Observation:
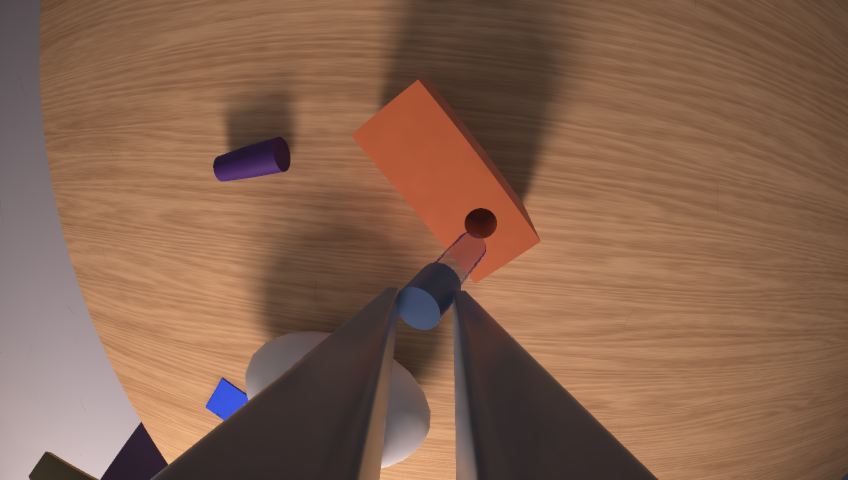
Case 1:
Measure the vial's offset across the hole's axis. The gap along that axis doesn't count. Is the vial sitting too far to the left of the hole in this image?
Yes
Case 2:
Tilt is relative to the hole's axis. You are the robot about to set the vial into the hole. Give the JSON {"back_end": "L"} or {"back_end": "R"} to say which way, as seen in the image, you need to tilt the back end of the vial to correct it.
{"back_end": "R"}
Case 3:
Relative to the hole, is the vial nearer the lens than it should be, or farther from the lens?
Farther
